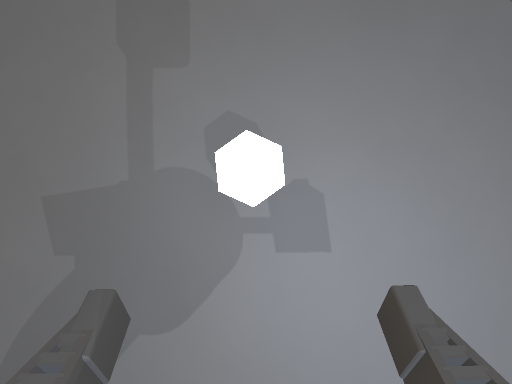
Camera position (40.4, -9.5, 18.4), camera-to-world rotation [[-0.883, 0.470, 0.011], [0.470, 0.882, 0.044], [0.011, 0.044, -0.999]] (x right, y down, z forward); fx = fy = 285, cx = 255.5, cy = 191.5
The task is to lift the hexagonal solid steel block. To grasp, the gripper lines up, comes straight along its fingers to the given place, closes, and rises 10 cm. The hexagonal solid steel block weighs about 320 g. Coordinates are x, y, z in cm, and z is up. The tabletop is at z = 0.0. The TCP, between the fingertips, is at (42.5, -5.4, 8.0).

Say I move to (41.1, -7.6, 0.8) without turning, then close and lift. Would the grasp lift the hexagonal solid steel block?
No.
